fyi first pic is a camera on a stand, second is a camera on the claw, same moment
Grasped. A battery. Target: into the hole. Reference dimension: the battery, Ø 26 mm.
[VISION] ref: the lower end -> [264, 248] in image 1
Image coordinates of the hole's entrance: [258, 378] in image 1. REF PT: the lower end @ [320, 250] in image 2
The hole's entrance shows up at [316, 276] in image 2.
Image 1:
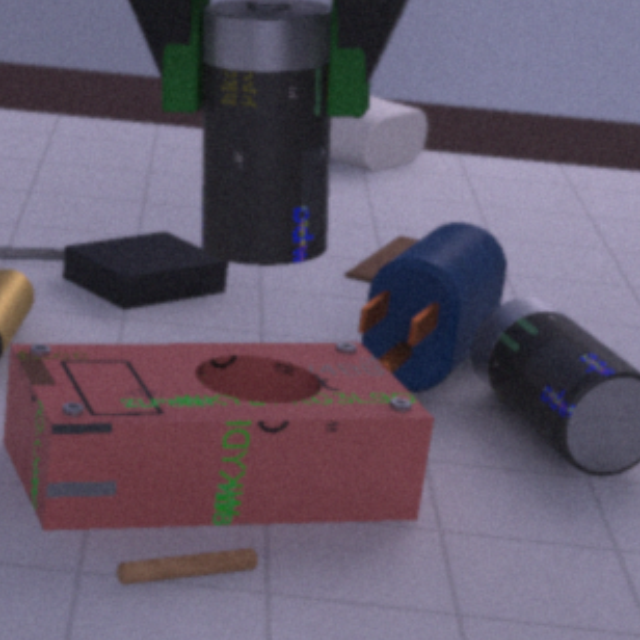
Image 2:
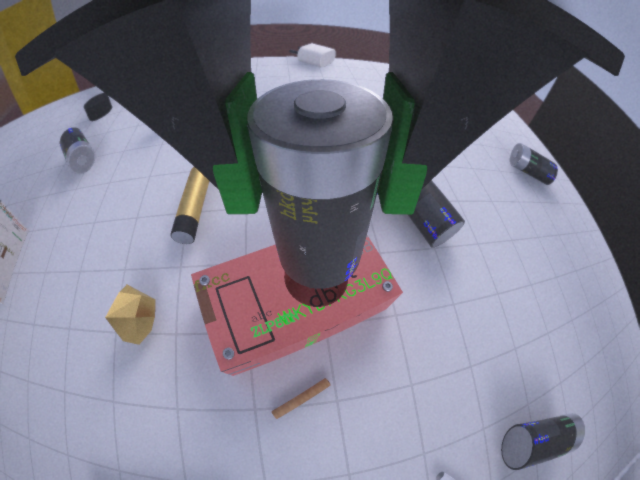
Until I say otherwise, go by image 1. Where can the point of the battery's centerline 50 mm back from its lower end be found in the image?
[268, 7]

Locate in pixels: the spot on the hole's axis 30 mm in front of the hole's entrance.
[274, 247]

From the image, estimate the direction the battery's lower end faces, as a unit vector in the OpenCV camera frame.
[0.02, 0.94, 0.35]

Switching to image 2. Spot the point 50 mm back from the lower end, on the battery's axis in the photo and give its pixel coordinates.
[320, 106]

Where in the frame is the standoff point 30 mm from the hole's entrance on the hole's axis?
[324, 238]

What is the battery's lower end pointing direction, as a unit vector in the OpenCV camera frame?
[0.00, 0.54, 0.84]

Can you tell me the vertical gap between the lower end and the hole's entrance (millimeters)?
31.0 mm

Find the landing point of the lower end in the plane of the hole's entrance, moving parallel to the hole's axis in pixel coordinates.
[312, 287]

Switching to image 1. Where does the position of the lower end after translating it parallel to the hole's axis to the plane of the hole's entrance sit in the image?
[247, 386]

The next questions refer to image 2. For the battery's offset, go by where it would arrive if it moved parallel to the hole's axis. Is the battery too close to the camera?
Yes.

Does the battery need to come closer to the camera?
No.
